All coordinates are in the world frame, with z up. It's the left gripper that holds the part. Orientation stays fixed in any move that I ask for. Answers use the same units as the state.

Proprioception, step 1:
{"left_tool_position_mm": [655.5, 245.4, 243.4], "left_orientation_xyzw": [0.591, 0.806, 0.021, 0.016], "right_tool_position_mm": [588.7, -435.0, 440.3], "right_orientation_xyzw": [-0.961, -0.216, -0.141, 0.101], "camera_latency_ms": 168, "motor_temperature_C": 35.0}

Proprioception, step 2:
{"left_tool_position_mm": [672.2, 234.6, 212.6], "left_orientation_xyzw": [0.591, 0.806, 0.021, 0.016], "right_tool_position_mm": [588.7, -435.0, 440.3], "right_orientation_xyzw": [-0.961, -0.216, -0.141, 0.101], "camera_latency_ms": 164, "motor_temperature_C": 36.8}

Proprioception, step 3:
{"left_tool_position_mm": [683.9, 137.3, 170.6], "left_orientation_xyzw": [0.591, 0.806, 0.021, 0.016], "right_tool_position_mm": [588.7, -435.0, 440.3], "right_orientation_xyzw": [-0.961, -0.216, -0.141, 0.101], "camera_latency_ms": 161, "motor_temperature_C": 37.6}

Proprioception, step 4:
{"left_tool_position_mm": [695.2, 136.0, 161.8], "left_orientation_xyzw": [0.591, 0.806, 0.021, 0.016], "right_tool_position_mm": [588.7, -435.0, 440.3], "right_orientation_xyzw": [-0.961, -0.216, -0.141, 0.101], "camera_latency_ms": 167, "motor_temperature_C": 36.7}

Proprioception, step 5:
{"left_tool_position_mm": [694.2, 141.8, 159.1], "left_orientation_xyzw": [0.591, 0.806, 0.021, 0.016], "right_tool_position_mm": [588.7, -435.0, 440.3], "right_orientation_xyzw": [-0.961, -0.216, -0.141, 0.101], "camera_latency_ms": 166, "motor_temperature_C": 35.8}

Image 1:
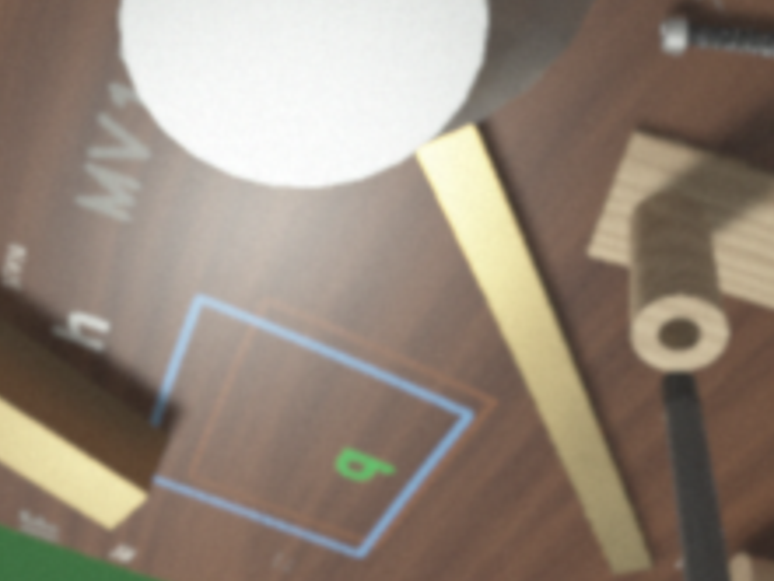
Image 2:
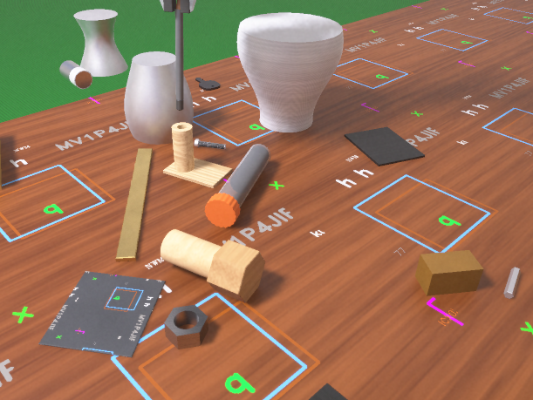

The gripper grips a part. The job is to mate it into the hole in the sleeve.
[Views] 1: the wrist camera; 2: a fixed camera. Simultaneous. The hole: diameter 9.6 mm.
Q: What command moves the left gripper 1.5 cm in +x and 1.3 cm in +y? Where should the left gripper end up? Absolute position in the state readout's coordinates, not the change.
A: [709.2, 154.8, 159.1]
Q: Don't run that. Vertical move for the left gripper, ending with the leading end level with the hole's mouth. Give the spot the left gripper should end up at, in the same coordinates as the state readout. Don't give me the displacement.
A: [694.2, 141.8, 141.6]
